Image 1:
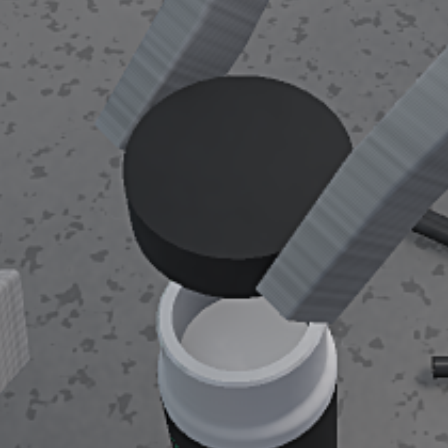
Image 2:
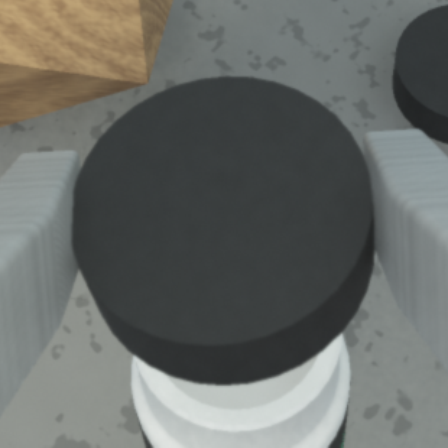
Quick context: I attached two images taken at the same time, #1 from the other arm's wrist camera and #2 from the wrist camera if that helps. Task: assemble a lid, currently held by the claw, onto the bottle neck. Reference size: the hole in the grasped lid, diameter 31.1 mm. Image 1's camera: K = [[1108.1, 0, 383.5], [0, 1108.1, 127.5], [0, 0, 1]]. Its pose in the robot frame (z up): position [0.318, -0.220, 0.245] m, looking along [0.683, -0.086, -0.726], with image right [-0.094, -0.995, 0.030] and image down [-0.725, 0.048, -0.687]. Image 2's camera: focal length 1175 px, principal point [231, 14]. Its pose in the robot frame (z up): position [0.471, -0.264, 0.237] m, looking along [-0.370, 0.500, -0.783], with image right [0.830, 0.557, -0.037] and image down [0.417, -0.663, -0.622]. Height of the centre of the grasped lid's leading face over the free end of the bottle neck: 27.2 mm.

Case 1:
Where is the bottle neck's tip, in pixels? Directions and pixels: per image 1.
[241, 310]
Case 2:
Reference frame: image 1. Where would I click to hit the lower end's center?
[241, 204]
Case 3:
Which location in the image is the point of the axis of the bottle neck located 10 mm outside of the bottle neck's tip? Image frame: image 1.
[238, 276]
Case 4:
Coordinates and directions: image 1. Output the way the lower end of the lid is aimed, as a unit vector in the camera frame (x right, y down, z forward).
[-0.07, 0.63, 0.77]
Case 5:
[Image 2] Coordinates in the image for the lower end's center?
[231, 247]
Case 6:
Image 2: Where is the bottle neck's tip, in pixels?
[236, 323]
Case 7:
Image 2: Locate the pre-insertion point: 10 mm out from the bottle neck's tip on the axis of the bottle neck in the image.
[234, 292]
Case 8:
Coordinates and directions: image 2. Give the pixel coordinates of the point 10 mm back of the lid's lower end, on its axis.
[220, 205]
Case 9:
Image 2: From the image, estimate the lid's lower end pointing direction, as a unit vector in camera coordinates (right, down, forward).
[0.12, 0.63, 0.77]
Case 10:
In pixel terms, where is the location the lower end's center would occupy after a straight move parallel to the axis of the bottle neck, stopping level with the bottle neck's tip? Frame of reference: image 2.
[238, 338]
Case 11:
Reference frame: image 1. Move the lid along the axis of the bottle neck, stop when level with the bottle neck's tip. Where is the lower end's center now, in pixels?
[251, 303]
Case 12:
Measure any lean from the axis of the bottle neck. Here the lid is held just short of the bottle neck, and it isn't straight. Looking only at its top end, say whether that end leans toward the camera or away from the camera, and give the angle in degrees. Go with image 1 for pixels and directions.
Toward the camera, 5°
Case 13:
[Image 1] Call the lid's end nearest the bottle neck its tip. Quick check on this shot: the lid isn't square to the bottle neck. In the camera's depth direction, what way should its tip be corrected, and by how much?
Toward the camera, 5°
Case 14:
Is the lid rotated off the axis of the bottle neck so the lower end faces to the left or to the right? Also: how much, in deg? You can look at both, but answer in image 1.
left, 2 degrees
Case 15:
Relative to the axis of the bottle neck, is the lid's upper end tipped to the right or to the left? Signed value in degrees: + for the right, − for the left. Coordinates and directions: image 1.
2
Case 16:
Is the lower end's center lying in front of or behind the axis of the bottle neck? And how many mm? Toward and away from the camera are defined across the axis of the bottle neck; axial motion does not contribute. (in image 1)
behind, 1.3 mm
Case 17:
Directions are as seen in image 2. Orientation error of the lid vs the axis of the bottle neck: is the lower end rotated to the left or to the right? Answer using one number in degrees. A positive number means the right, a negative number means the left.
5
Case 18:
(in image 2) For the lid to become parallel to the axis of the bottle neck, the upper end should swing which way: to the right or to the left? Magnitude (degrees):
right, 5 degrees
